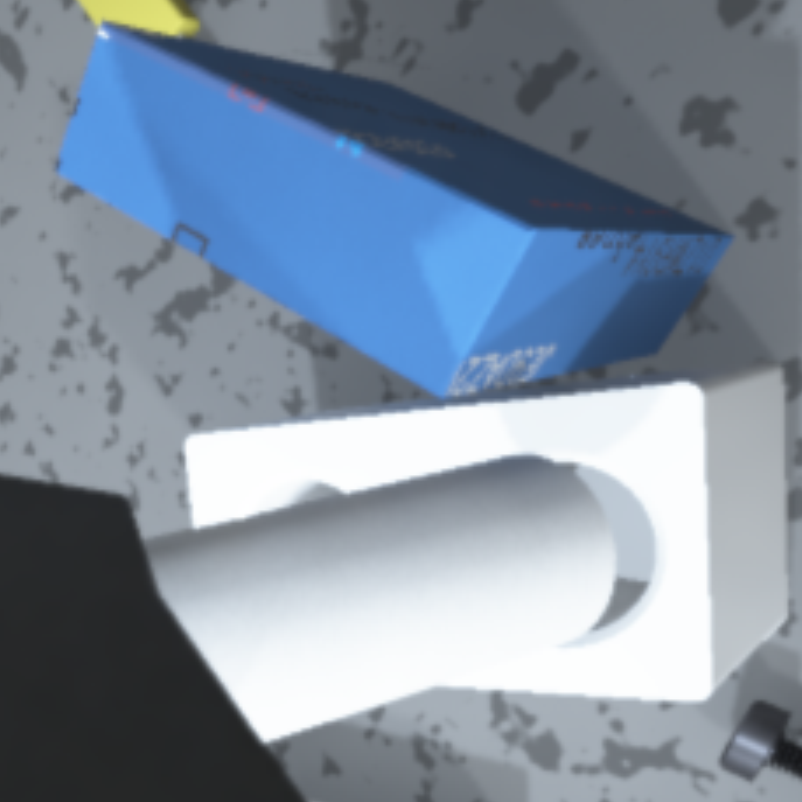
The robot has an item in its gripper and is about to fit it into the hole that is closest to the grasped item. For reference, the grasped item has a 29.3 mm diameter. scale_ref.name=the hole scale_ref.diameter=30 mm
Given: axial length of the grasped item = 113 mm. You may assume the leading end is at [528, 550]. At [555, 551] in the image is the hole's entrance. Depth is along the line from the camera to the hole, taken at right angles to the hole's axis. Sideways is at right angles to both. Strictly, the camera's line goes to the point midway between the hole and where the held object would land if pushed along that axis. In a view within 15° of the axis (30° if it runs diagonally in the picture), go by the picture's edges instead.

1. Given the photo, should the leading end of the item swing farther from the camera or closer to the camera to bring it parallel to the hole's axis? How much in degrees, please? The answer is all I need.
farther, 19.6°

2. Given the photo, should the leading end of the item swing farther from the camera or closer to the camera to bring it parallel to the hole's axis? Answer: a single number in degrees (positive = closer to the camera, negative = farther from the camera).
-19.6

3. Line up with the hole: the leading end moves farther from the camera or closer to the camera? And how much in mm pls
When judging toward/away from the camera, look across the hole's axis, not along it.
farther, 6.6 mm

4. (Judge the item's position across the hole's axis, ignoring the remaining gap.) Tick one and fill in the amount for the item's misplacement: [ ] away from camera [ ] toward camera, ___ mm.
Toward camera, 6.6 mm

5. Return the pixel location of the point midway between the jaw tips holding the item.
[15, 675]

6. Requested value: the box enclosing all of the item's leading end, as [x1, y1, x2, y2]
[452, 453, 615, 645]

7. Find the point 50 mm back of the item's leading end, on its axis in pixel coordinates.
[258, 625]

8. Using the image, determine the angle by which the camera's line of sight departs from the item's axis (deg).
42.7°

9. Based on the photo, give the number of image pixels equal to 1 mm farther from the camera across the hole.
6.0

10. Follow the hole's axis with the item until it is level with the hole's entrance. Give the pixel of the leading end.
[586, 522]

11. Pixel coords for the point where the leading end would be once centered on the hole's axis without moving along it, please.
[495, 580]

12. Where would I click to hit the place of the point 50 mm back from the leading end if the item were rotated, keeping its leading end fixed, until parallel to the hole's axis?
[370, 625]
